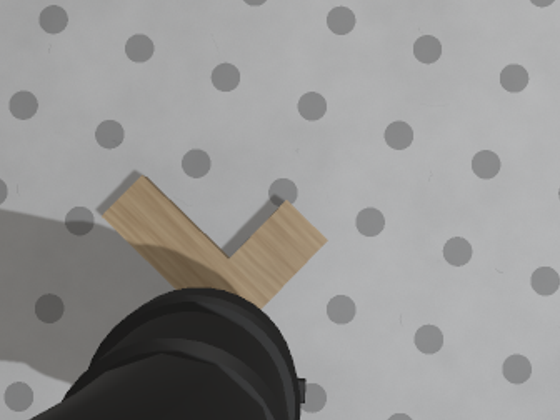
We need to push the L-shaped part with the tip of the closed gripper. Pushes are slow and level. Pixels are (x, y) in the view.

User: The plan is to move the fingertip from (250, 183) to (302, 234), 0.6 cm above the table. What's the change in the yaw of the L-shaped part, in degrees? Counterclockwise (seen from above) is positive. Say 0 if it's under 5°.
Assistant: -26
